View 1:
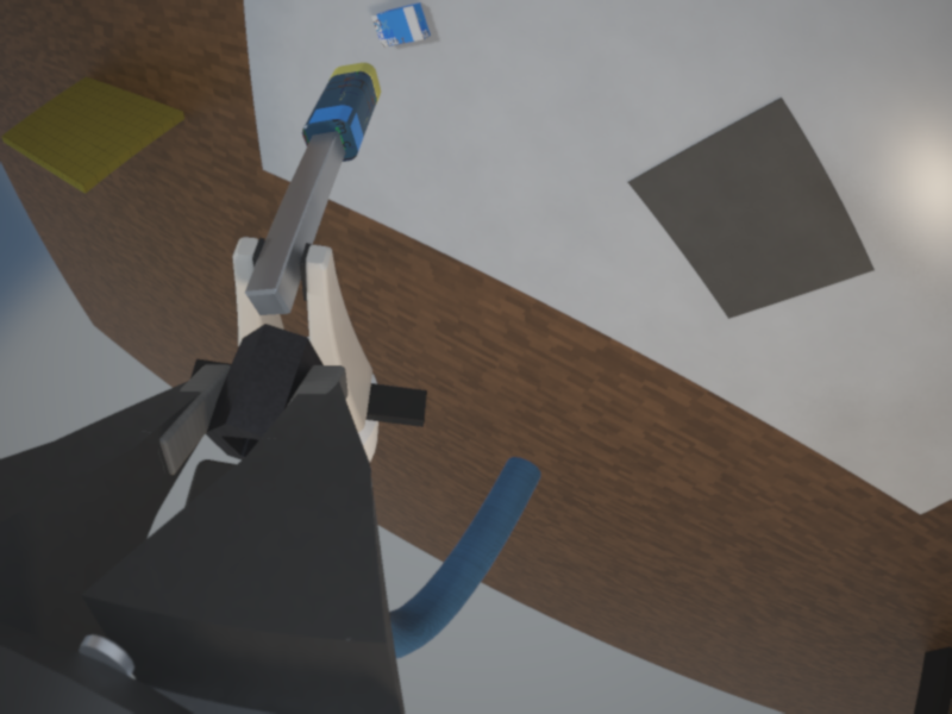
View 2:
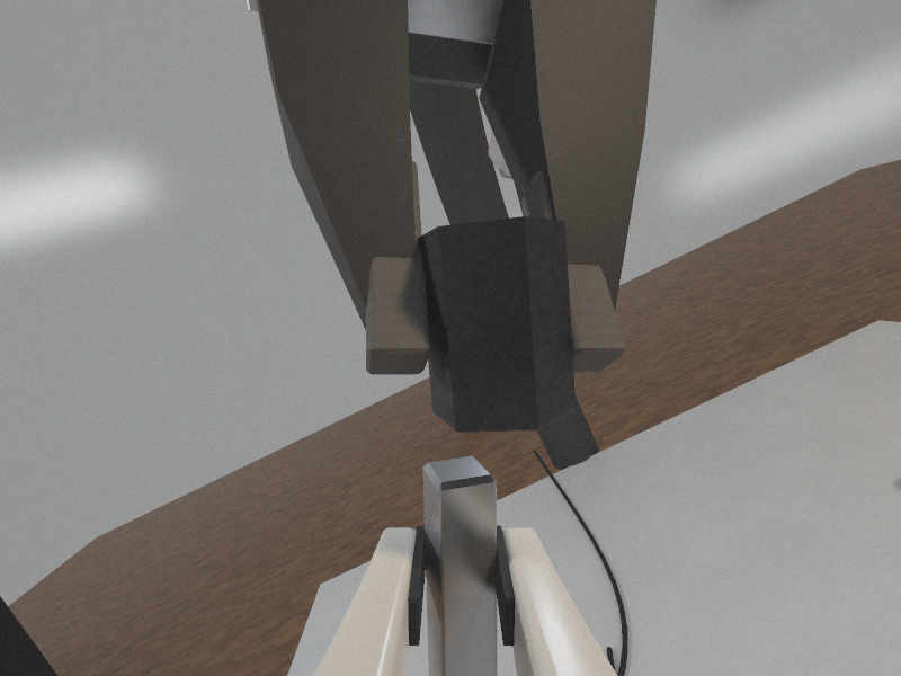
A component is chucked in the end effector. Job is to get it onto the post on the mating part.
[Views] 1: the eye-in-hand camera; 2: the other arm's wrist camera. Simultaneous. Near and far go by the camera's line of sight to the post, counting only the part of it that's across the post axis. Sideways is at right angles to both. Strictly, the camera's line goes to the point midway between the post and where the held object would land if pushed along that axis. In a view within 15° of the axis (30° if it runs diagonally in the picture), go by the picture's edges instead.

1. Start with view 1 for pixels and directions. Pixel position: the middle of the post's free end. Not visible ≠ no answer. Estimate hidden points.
(266, 305)
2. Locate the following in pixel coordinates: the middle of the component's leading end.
(283, 350)
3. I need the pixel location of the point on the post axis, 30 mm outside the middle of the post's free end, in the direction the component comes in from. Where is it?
(233, 412)
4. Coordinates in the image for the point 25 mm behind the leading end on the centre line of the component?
(251, 442)
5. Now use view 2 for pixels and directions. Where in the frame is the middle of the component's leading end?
(502, 411)
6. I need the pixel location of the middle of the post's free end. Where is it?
(458, 468)
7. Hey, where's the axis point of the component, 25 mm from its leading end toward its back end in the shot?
(489, 241)
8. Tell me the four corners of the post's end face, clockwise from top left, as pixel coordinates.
(427, 462), (472, 455), (491, 474), (441, 482)
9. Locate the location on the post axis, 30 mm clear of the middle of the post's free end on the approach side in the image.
(455, 278)
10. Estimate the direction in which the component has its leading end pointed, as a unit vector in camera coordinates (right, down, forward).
[0.09, 0.99, 0.10]
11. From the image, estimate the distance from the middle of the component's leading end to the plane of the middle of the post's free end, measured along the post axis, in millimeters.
10 mm
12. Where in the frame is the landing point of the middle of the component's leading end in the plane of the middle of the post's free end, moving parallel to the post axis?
(502, 477)
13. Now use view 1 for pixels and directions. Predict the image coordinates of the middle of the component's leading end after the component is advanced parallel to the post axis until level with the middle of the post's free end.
(292, 317)
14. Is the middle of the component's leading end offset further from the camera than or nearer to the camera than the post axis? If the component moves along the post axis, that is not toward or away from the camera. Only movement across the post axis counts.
Further
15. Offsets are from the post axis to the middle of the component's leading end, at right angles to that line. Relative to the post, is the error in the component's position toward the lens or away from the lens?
Away from the lens
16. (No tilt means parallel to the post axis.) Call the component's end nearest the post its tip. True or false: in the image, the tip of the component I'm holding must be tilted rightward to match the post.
False
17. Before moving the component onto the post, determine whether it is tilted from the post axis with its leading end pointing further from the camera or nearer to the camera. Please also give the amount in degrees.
0°
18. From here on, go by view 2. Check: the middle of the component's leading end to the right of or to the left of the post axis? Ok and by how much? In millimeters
Right, 7 mm
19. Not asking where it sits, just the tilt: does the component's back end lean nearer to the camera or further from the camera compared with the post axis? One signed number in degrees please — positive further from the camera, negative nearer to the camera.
1
